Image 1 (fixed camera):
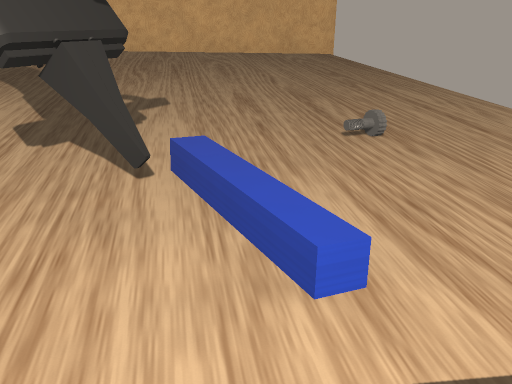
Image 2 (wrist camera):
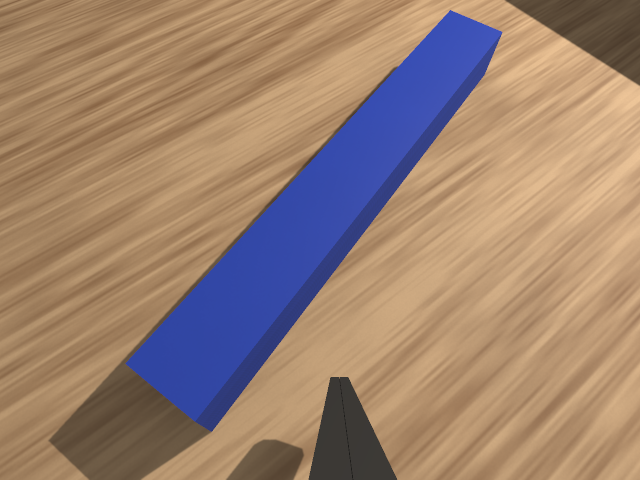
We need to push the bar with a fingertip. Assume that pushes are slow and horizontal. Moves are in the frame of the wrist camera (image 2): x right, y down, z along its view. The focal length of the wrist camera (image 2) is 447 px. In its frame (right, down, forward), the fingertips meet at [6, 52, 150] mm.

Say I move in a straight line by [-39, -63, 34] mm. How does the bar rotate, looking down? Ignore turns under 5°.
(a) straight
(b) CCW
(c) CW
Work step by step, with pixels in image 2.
The push goes from [338, 395] to [239, 214].
In image 2, it goes mostly up.
The center of mass is at [354, 179]. Projected to the push's height, it's at [355, 173].
The push's line passes left of the center of mass.
Pushing up, left of the center of mass, turns it clockwise.
Answer: c

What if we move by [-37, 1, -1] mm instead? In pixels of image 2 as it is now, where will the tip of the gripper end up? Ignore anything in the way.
[226, 398]
